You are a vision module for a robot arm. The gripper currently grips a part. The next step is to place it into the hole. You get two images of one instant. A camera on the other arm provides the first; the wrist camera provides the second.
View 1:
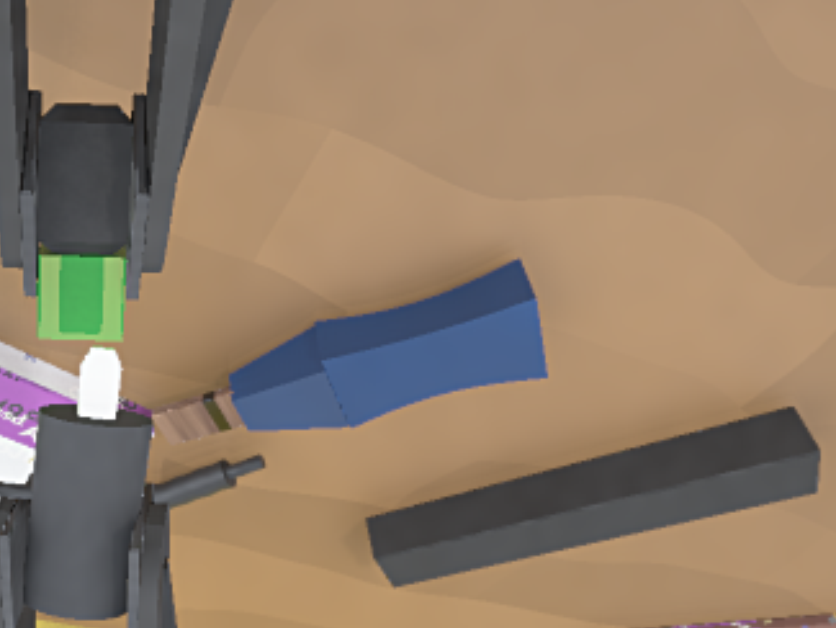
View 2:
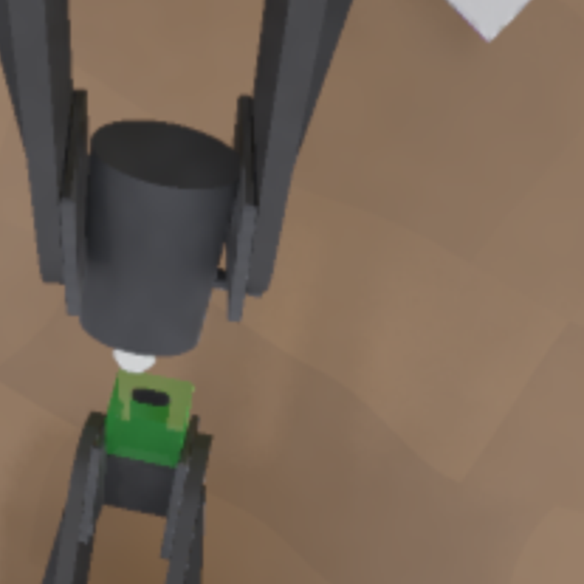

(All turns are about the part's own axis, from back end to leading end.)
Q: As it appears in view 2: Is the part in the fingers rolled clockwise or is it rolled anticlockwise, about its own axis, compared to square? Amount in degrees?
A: 8° clockwise
